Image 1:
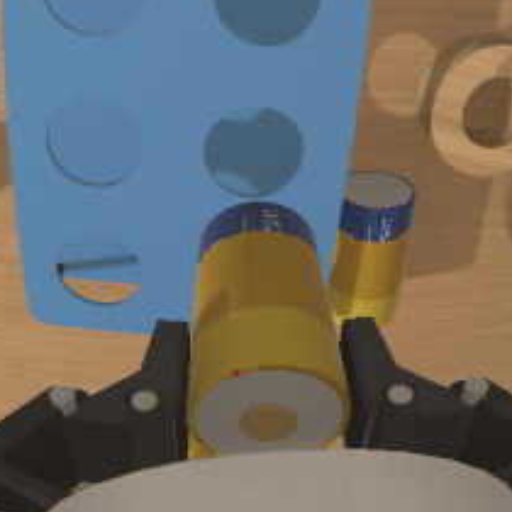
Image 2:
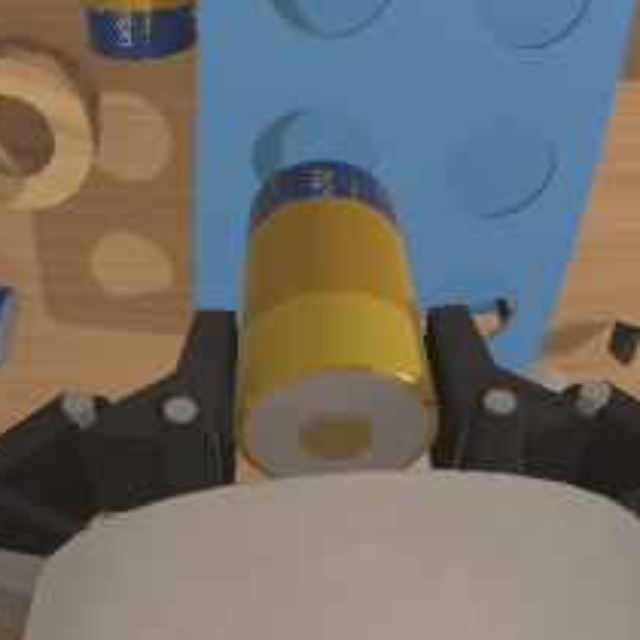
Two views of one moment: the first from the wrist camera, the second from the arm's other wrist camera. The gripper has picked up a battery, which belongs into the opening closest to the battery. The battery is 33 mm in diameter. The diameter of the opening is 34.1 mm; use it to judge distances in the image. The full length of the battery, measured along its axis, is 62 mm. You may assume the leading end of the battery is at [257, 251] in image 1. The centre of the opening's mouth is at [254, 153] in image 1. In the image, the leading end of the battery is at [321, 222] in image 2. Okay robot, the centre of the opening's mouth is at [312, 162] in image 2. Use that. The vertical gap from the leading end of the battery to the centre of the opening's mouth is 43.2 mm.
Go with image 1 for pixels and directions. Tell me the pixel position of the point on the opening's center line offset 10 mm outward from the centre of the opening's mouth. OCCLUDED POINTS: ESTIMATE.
[255, 167]

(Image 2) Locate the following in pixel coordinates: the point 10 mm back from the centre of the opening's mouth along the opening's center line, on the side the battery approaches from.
[313, 181]

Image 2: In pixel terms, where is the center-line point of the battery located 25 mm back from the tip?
[326, 294]

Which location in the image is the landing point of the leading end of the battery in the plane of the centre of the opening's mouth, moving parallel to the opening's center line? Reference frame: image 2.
[315, 132]

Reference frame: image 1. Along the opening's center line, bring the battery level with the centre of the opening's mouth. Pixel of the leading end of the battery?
[252, 179]

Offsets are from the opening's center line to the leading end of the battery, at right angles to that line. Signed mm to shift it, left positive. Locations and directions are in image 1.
-1.5 mm

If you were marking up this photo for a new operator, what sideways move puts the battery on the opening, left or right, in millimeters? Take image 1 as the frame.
Right, 1.5 mm

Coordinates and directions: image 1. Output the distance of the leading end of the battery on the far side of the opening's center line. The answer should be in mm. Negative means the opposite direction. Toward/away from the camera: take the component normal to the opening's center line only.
9.6

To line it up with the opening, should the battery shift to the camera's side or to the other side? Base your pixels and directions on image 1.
the camera's side
